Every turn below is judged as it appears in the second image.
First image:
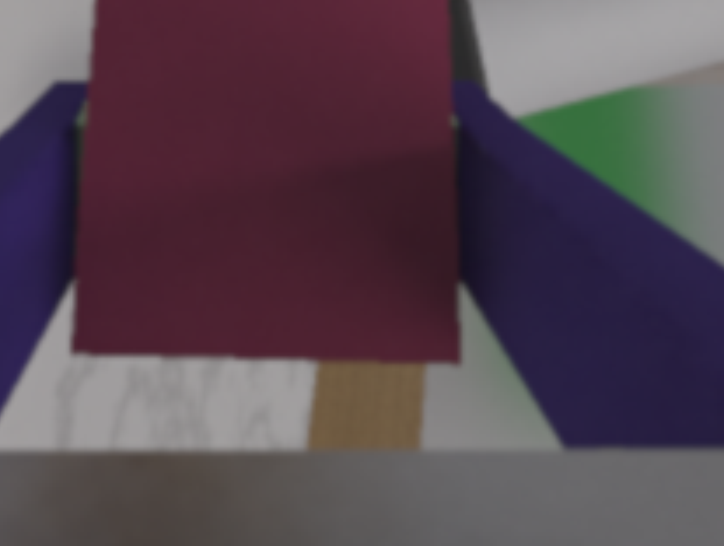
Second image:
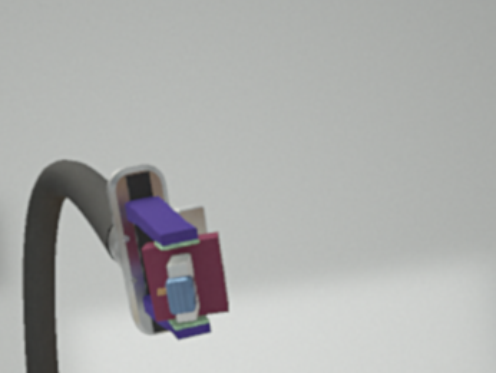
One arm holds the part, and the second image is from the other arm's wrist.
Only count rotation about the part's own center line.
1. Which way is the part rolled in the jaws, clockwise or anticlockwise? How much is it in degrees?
Anticlockwise, 1 degree
